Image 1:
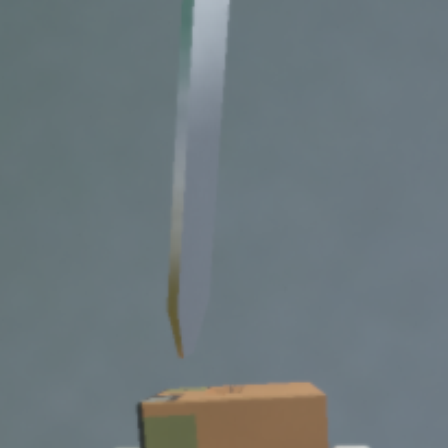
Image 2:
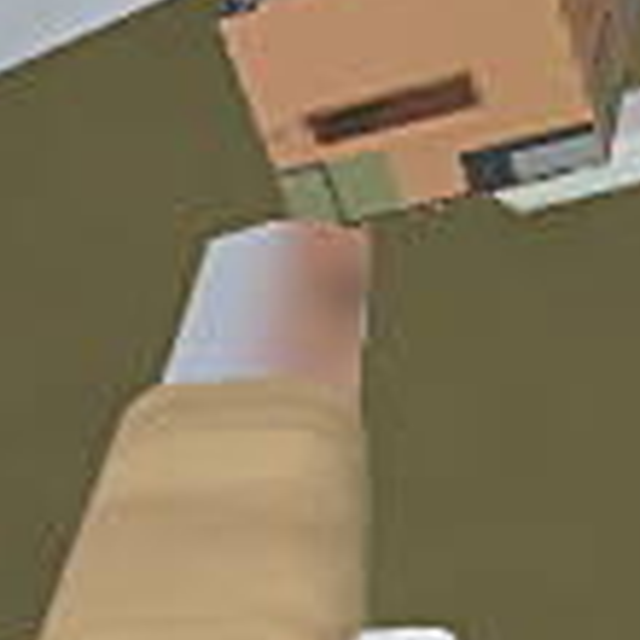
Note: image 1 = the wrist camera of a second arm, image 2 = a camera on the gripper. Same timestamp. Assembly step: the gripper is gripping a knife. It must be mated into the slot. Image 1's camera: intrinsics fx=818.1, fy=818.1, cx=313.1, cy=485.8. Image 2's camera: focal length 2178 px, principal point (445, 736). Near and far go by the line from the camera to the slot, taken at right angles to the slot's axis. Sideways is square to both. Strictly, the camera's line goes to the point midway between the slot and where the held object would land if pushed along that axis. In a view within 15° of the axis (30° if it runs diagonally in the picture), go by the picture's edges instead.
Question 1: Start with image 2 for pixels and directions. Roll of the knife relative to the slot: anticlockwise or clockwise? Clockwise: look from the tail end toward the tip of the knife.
Clockwise
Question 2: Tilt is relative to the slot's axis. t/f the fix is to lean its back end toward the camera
false
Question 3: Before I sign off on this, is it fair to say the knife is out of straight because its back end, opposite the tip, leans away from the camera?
No
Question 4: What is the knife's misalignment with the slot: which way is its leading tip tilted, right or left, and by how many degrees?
Left, 3 degrees
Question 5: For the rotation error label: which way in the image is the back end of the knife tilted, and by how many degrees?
Right, 3°
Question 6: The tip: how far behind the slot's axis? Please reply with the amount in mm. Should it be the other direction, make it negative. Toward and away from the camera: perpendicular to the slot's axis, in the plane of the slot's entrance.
+12
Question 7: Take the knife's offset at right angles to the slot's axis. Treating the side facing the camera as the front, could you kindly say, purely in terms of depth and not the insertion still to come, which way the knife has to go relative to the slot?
Toward the front
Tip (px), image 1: (186, 354)
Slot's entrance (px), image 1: (224, 390)
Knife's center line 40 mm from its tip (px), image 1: (202, 73)
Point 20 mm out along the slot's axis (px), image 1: (215, 248)
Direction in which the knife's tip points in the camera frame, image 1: [-0.11, 0.92, 0.36]
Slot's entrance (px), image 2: (391, 116)
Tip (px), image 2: (294, 224)
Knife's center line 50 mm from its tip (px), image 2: (263, 380)
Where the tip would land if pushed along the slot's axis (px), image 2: (305, 201)
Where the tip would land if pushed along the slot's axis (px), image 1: (188, 388)
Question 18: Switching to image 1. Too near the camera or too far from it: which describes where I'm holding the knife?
Too far from it.
